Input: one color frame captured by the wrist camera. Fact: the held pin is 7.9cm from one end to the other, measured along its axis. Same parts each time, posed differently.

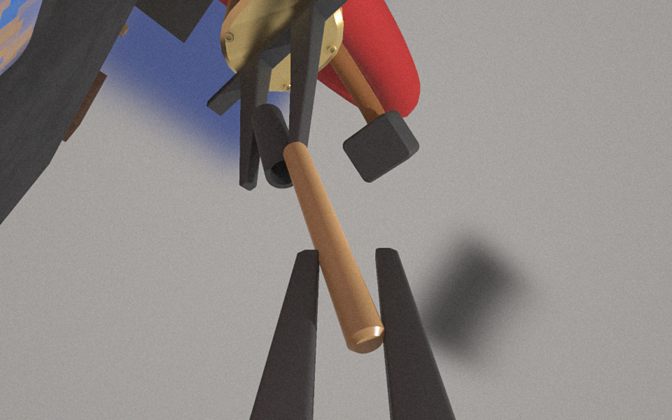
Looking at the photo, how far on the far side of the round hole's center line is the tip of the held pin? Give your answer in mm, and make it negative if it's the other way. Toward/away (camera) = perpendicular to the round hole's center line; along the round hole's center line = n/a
-7.6
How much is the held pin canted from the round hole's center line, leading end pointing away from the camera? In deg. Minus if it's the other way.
0
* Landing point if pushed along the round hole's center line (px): (294, 150)

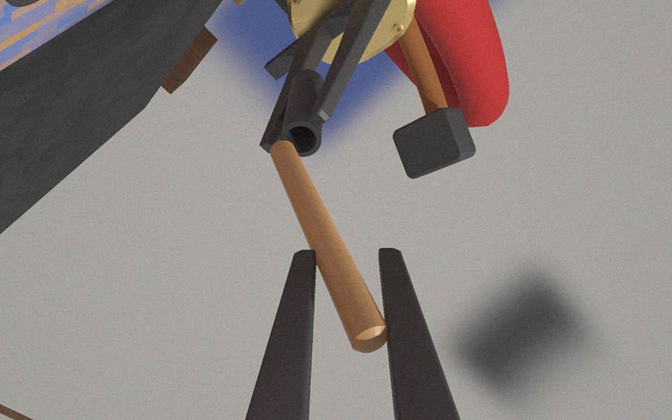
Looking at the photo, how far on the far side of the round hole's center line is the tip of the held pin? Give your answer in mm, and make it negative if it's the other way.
4.5
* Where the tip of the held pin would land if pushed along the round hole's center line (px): (281, 147)

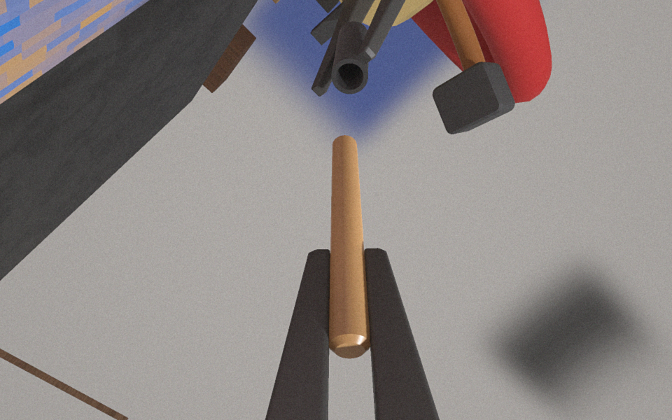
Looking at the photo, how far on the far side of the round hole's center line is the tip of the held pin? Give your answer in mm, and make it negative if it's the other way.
12.7
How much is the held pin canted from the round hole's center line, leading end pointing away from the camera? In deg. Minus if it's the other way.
0
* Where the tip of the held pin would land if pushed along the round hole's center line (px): (347, 107)

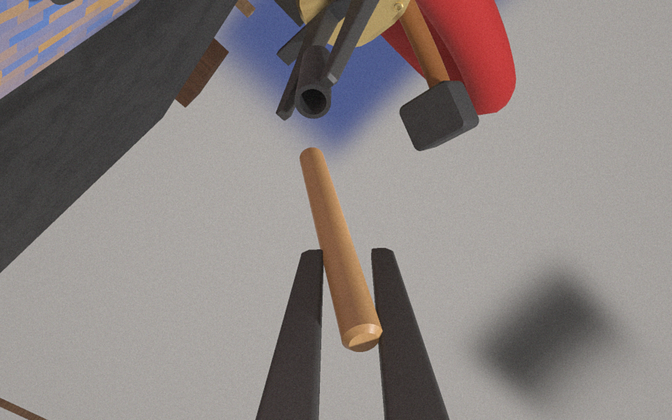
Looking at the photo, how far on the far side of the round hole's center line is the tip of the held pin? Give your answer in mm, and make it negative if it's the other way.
10.3
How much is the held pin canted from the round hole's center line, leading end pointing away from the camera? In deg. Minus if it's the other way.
5
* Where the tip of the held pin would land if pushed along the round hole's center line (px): (313, 126)

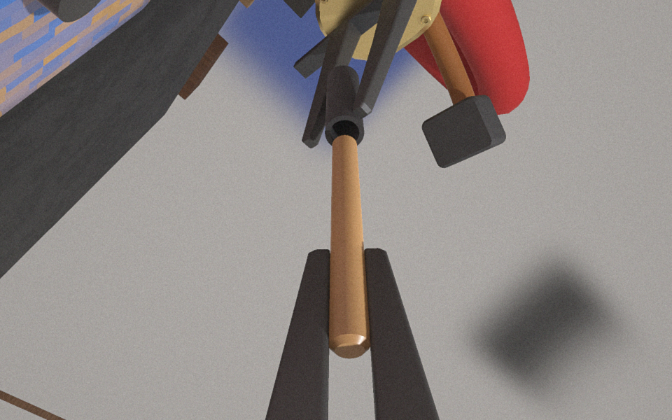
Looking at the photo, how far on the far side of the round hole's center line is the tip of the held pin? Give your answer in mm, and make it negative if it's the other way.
1.8
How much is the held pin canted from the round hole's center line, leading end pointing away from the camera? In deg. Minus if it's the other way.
0
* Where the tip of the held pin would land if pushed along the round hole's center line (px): (344, 137)

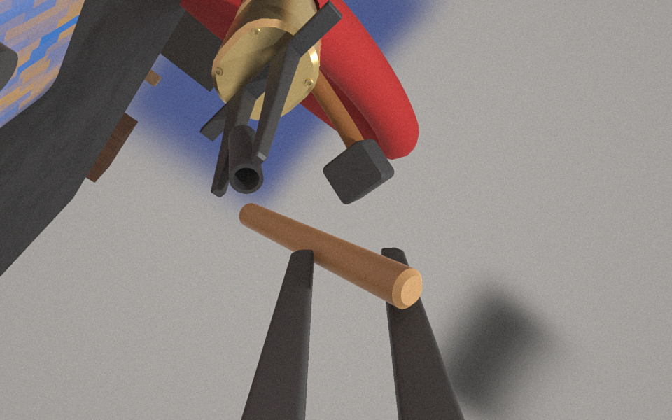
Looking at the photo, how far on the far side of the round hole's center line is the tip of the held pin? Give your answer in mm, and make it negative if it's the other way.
-0.6
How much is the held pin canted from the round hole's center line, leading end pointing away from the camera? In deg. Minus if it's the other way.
18
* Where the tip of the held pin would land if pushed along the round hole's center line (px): (246, 177)

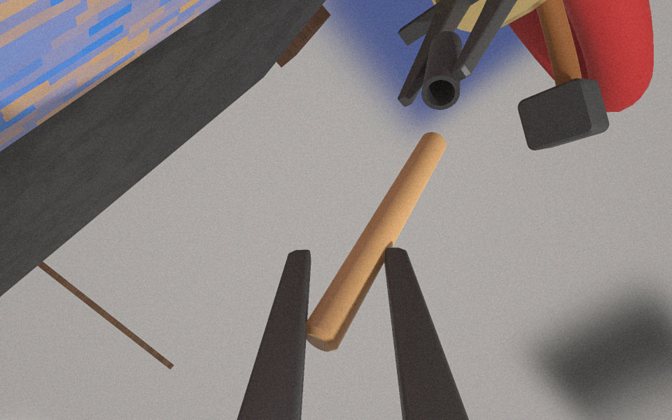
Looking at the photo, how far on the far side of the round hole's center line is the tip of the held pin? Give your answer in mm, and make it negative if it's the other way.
2.8
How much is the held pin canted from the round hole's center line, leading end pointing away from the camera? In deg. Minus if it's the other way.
-2
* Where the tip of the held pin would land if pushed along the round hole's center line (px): (439, 99)

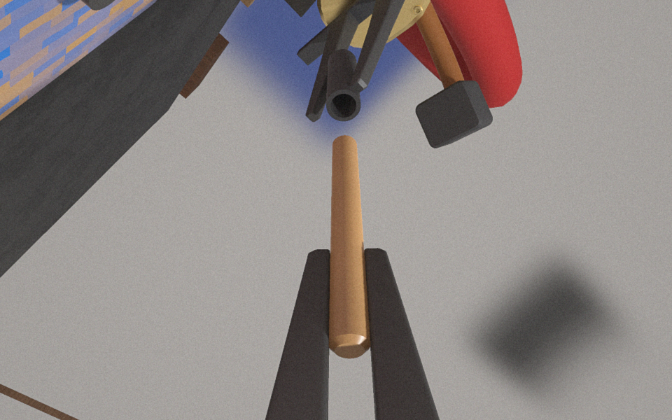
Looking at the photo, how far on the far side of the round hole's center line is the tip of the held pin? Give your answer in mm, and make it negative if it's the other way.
0.0
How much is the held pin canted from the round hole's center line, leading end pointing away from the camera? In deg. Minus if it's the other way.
0
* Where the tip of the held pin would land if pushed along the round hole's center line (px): (343, 105)
